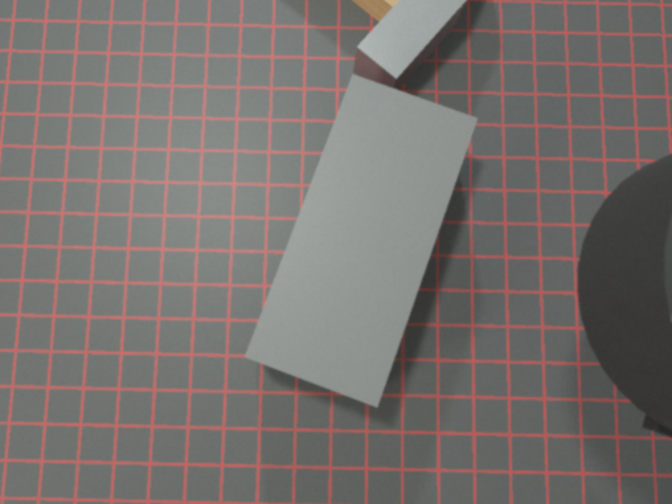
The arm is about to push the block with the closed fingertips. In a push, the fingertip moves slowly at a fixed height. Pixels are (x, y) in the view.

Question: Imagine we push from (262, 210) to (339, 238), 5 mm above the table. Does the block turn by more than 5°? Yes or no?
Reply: No
